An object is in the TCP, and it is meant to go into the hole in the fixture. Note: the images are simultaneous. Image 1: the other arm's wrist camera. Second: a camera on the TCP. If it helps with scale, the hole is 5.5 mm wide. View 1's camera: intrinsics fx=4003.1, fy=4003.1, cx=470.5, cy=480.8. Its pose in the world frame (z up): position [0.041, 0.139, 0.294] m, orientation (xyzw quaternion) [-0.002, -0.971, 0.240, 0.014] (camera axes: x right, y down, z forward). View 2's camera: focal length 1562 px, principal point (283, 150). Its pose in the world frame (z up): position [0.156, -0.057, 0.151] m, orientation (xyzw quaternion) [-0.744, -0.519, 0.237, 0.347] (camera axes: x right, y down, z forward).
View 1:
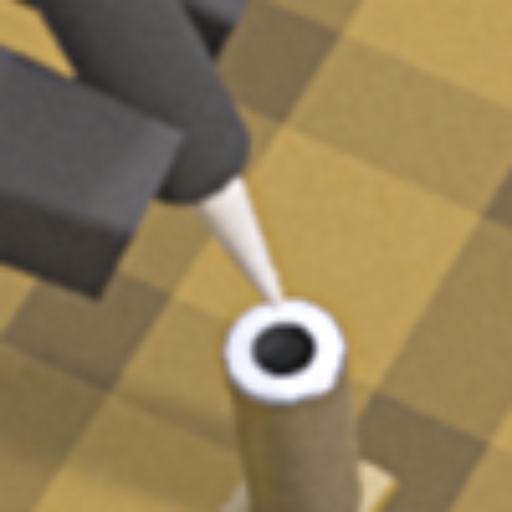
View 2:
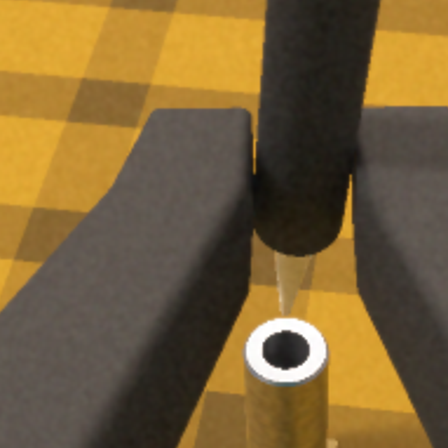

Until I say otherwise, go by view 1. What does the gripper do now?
Swing the object's rear end 13 degrees right and 3 degrees toward the camera, pivoting on its tip. Then guide it straight in.
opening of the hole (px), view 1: (284, 349)
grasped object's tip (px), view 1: (276, 303)
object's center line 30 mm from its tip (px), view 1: (147, 75)
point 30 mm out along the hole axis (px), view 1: (250, 125)
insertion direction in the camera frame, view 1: [0.04, 0.50, 0.86]
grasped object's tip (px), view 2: (285, 311)
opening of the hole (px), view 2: (286, 349)
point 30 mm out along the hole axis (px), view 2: (283, 155)
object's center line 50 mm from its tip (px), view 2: (320, 26)
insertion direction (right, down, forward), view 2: [0.01, 0.71, 0.70]
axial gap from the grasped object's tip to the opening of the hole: 6.5 mm
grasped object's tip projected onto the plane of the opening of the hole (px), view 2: (286, 350)
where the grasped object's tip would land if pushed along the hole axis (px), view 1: (283, 349)
